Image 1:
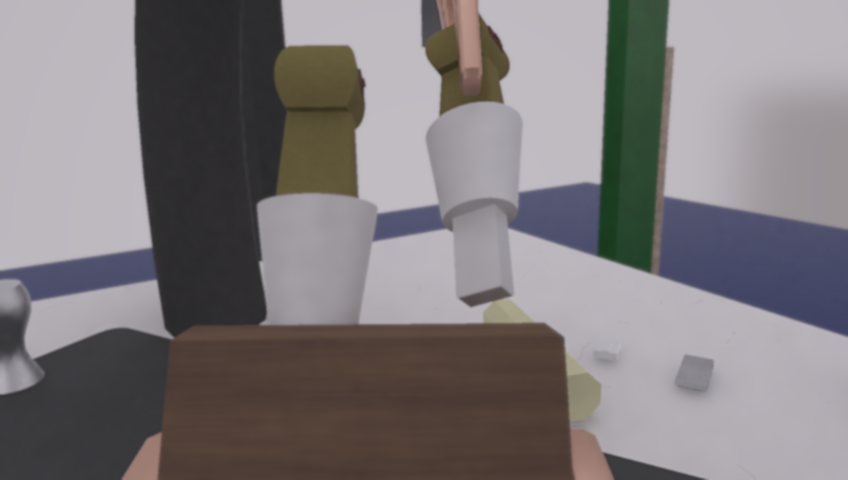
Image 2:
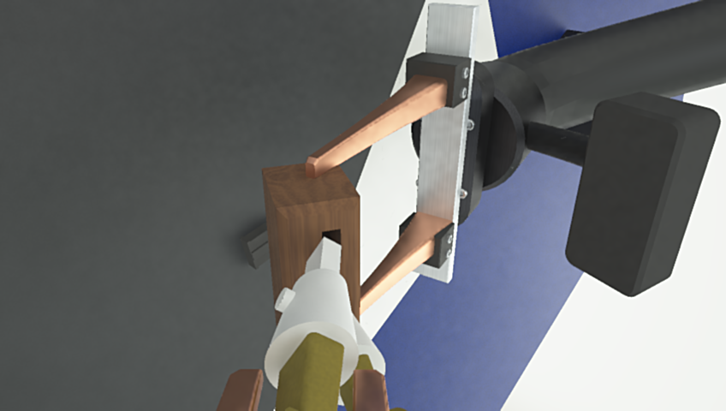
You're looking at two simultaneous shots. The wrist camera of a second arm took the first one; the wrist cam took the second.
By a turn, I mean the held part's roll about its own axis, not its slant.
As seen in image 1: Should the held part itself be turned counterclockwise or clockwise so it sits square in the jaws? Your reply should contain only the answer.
clockwise
